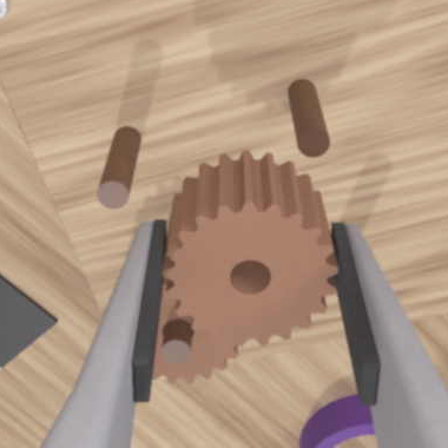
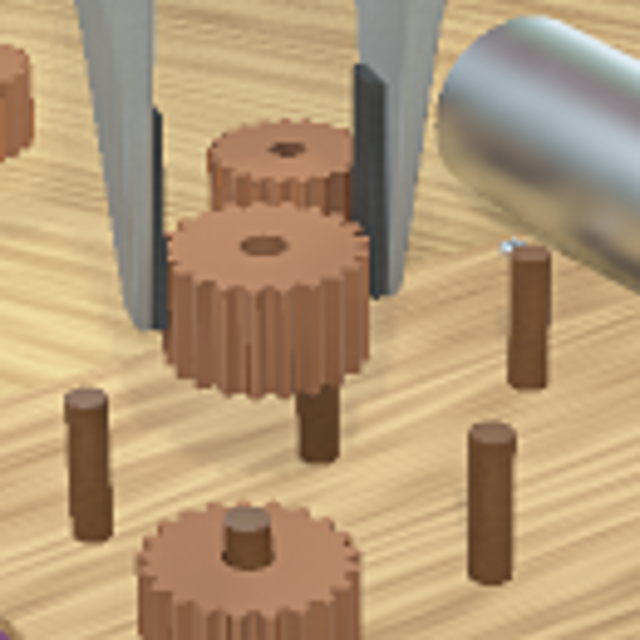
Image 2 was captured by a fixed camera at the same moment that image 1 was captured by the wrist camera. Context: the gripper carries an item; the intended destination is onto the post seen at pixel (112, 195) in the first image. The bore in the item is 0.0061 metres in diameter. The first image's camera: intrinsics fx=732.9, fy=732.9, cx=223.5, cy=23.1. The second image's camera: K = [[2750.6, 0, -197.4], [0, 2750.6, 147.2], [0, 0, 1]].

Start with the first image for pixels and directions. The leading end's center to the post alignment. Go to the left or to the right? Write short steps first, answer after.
Leading end at (247, 218), post at (112, 195)
Gap along the axis ≈ 3.7 mm
Pushed straight on, it lands at (247, 206)
Its miss has a component of 134.5 px to the right
Scale that way ≈ 5.89 px/mm
Offset = 134.5 / 5.89 = 22.8 mm
Answer: left
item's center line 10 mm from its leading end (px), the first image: (249, 257)
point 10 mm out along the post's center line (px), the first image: (103, 230)
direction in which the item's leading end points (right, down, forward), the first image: [0.00, -0.34, 0.94]
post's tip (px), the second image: (85, 397)
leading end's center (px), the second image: (265, 351)
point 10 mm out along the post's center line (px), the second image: (82, 326)
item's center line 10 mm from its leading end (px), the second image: (264, 279)
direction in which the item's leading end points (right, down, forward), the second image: [0.08, 0.92, 0.39]
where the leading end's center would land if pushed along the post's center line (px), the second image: (266, 377)
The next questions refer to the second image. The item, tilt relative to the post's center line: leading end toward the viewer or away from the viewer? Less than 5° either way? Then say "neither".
neither
